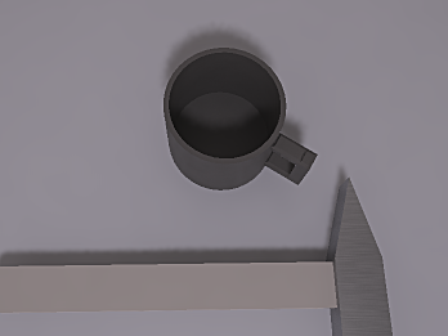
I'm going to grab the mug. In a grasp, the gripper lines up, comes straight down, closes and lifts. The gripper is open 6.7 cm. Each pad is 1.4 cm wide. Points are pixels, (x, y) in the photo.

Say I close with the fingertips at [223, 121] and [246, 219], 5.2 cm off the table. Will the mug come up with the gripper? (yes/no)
yes
